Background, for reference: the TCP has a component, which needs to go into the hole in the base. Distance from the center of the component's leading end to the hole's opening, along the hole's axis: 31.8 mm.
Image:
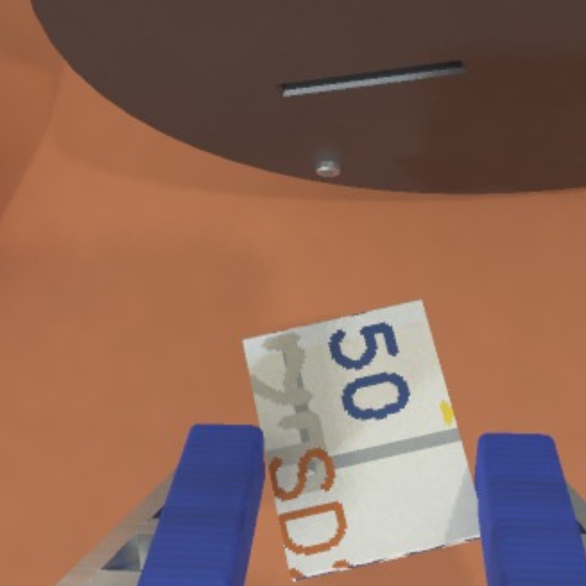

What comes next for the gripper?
Tilt the component's back end 13° to the left and 13° further from the camera, pivoting on its leading end. Roll it 16° anticlockwise, as seen from its back end. Move the component 4.3 mm to the right and 4.3 mm nearer to the camera. Then push it straight in.
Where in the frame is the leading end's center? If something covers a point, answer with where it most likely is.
(332, 322)
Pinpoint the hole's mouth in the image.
(368, 78)
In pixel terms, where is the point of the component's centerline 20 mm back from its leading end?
(366, 464)
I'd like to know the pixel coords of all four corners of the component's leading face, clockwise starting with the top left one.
(242, 339), (421, 298), (420, 305), (244, 345)
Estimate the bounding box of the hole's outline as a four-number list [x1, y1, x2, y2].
[278, 62, 463, 94]
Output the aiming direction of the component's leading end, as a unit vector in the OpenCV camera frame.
[-0.21, -0.91, 0.35]
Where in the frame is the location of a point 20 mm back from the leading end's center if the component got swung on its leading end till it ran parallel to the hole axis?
(329, 474)
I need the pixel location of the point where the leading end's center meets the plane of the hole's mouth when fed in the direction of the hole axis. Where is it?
(336, 93)
